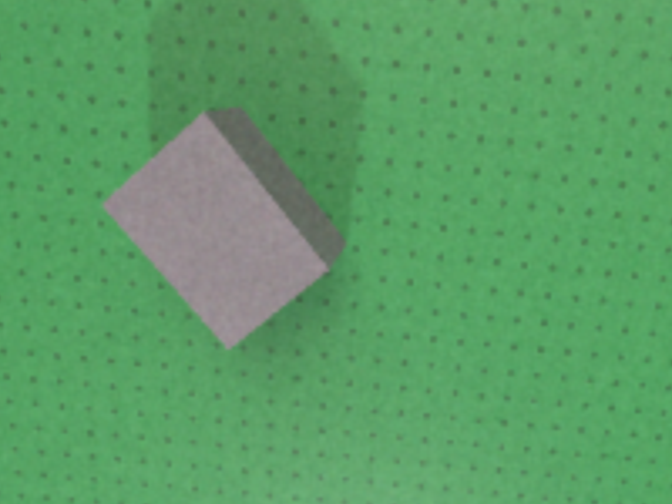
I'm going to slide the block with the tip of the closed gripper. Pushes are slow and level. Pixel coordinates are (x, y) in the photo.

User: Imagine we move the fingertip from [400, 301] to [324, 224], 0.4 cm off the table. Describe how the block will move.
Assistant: It slides, and turns counterclockwise by about 30° (seen from above).
